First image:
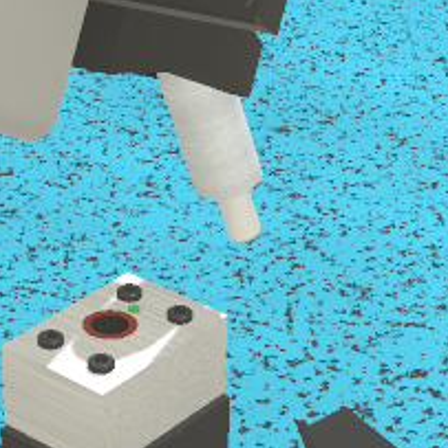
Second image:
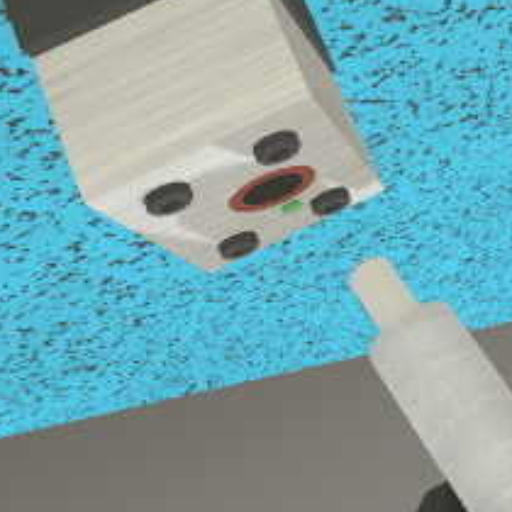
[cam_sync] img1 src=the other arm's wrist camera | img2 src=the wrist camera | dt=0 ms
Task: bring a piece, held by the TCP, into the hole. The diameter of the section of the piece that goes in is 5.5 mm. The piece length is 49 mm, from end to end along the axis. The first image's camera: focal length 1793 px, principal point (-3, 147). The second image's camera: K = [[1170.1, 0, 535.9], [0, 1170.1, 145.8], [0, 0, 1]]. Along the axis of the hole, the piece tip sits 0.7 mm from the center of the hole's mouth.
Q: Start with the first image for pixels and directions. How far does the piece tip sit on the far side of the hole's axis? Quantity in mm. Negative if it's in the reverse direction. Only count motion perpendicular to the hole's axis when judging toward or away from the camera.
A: 28.1

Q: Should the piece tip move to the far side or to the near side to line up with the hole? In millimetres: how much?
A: 28.1 mm to the near side

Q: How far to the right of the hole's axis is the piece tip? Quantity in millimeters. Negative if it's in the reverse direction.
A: 21.5

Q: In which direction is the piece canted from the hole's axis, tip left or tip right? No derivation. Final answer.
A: right

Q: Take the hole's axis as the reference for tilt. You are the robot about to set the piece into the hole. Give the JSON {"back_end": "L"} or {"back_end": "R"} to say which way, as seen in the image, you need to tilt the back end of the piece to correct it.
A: {"back_end": "R"}
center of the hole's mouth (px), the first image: (109, 324)
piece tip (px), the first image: (246, 235)
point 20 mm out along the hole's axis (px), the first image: (109, 210)
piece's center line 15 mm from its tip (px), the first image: (222, 160)
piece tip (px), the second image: (365, 267)
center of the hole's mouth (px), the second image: (273, 189)
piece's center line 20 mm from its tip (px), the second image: (451, 393)
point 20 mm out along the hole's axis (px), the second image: (353, 382)
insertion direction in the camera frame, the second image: [-0.43, -0.85, 0.30]
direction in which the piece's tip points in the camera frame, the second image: [-0.56, -0.67, 0.49]
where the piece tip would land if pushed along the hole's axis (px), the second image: (363, 262)
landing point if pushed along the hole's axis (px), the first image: (246, 239)

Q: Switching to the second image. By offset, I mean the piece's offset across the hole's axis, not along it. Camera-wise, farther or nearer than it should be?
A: Farther

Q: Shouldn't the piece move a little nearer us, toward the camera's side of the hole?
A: Yes
